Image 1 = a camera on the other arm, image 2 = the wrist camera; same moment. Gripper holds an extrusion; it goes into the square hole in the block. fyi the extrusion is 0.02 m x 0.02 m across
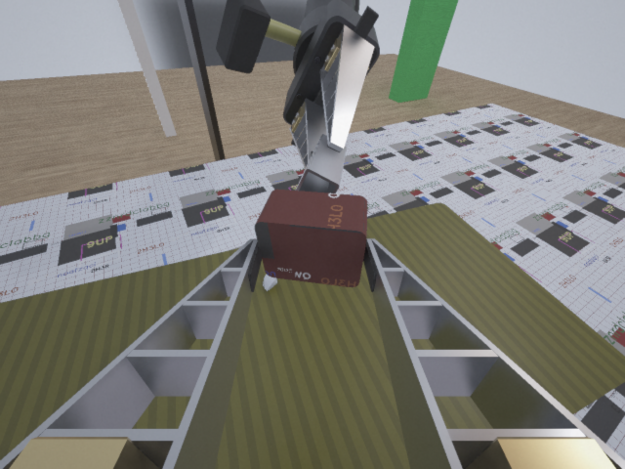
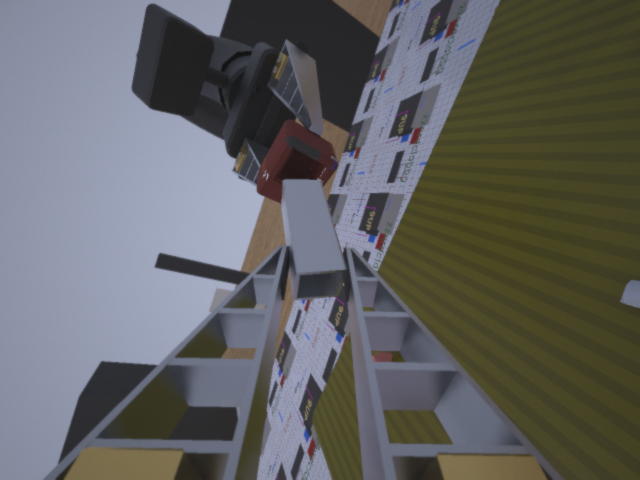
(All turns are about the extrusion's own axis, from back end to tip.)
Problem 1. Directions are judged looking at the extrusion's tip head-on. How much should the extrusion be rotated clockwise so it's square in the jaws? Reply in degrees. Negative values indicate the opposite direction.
7

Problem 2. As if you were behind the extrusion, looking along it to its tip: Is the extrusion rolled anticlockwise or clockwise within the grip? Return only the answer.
Clockwise

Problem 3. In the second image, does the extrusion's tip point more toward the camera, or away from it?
Away

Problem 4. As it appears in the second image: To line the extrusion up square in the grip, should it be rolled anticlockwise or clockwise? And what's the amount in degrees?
7° anticlockwise

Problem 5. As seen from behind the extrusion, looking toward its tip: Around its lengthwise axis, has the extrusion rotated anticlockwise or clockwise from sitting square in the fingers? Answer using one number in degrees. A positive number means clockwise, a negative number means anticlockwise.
7
